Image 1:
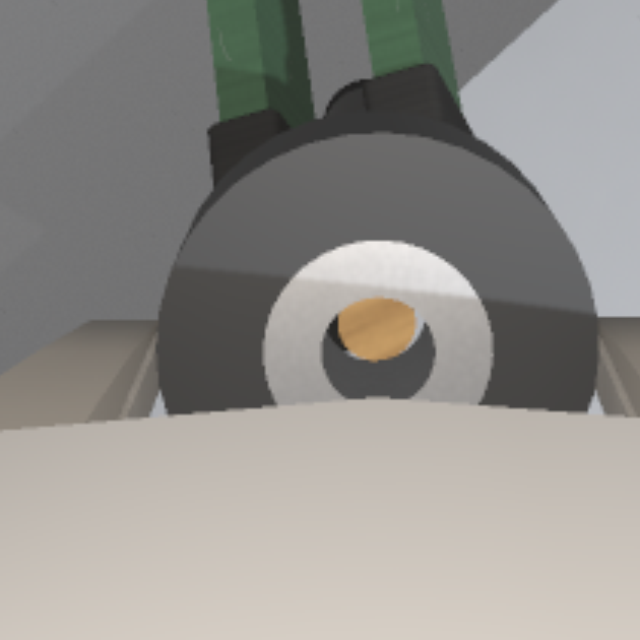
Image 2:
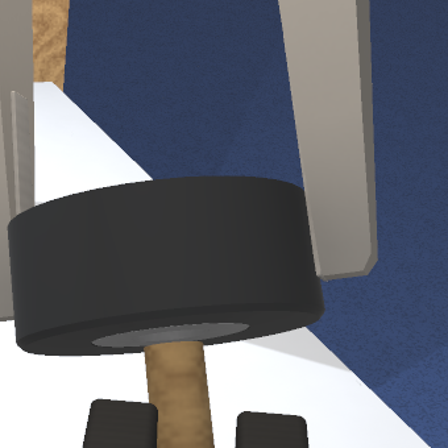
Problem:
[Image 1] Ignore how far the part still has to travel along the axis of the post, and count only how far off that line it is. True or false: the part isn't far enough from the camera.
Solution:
True
